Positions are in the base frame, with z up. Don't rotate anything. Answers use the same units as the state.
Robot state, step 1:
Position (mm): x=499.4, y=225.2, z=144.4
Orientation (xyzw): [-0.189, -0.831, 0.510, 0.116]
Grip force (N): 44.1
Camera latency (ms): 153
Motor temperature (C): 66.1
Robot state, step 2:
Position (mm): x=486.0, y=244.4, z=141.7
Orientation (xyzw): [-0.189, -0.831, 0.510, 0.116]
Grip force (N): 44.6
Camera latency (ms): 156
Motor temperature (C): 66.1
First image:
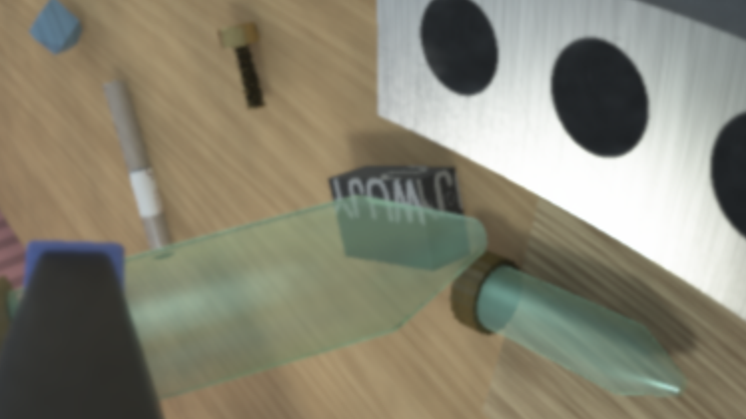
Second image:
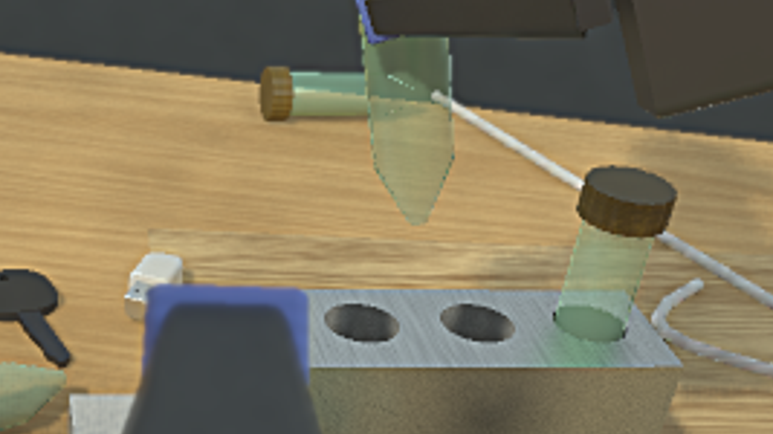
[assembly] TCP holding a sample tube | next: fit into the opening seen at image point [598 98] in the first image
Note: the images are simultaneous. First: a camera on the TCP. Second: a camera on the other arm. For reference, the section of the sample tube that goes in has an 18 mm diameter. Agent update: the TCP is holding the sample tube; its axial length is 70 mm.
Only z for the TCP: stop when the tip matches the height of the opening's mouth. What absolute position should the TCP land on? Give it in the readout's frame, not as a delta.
x=486.0, y=244.4, z=107.1
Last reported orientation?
[-0.189, -0.831, 0.510, 0.116]
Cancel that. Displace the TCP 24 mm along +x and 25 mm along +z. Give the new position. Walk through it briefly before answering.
Now at x=486.0, y=244.4, z=141.7
Move by x=24.0, y=0.0, z=25.0
x: 486.0 + 24.0 = 510.0
y: 244.4 + 0.0 = 244.4
z: 141.7 + 25.0 = 166.7
Answer: x=510.0, y=244.4, z=166.7
